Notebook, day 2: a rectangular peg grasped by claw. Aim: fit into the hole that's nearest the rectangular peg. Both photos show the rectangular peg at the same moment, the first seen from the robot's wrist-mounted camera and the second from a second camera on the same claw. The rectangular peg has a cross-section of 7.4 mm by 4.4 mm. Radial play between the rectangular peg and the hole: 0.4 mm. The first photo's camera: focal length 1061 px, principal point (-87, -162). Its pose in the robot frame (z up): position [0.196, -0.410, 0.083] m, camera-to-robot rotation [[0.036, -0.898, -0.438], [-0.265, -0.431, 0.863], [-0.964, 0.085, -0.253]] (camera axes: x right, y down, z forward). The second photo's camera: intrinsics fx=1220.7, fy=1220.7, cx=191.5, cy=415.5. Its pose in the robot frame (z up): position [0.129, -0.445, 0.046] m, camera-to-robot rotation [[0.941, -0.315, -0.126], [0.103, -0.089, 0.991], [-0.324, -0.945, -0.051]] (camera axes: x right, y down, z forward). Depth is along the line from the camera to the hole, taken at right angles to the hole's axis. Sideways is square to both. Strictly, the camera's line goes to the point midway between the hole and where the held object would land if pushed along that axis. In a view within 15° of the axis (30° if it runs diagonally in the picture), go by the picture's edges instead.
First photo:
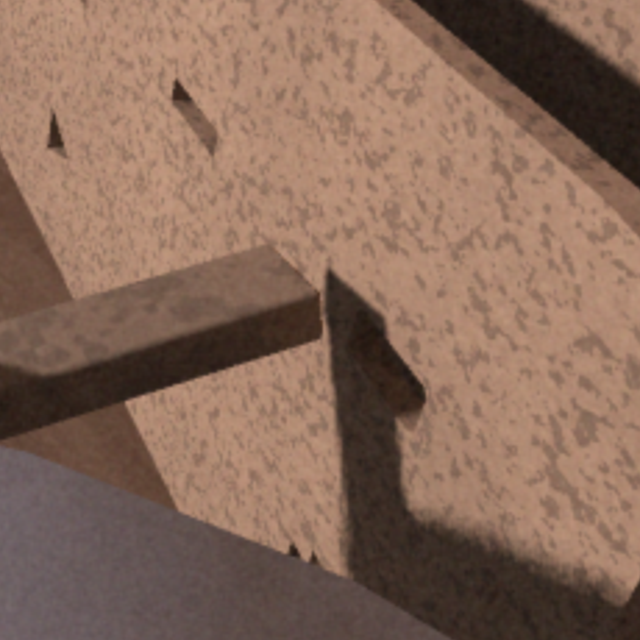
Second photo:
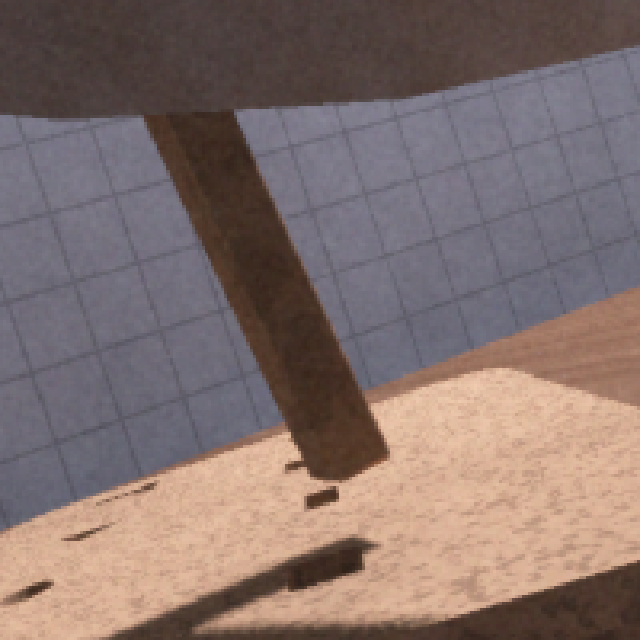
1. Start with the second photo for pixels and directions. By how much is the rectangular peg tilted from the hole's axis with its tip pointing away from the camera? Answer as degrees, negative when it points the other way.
0

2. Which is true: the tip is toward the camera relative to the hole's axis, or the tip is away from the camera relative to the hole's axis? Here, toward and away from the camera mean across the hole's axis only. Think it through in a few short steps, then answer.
The second photo: tip at (351, 470), hole at (325, 568)
The first photo: tip at (296, 288), hole at (385, 369)
Let g be the gap along the axis, d the offset away from the second photo's camera, and s the offset to the right in the second photo
s ≈ 3.8 mm
In the second photo it looks 5.9 mm out along the axis: 0.98 g + 0.2 d = 5.9
In the first photo it looks -6.9 mm across the axis (down is positive): -0.83 d - 0.55 s = -6.9
Solving: g = 4.8 mm, d = 5.8 mm
So: Away

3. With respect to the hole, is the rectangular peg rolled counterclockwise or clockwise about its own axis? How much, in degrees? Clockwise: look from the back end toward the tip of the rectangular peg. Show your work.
Across its tip, its midline runs from (329, 481) to (373, 459)
Matched to the hole, that would run from (328, 480) to (375, 459)
So it's rolled about 16° counterclockwise
So: Counterclockwise, 16 deg

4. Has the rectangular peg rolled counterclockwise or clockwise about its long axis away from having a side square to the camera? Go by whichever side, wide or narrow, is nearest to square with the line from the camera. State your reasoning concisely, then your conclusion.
Across its tip, its midline runs from (329, 481) to (373, 459)
Square to the camera, that would run from (328, 480) to (375, 459)
So it's rolled about 14° counterclockwise
So: Counterclockwise

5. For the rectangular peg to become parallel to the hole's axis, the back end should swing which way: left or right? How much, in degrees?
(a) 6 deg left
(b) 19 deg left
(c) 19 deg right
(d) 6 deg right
d

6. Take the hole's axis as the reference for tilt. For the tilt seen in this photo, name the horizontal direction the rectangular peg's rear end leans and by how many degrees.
Left, 6°

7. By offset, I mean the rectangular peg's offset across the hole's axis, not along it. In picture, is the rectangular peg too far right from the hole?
Yes

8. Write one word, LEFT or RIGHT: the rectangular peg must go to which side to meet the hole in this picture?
LEFT
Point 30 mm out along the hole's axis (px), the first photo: (24, 458)
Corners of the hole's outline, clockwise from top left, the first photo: (359, 304), (428, 392), (412, 437), (346, 348)
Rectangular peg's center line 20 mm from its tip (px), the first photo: (64, 359)
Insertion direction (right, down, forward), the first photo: [0.96, -0.08, 0.25]
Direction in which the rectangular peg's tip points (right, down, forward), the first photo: [0.96, -0.18, 0.20]
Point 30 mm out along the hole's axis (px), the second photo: (177, 132)
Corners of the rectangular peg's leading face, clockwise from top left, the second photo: (317, 480), (360, 459), (388, 459), (342, 482)
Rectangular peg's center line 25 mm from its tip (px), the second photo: (200, 144)
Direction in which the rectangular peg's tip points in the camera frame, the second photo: [0.42, 0.90, 0.04]
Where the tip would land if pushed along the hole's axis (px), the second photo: (373, 535)
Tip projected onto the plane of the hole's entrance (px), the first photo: (348, 277)
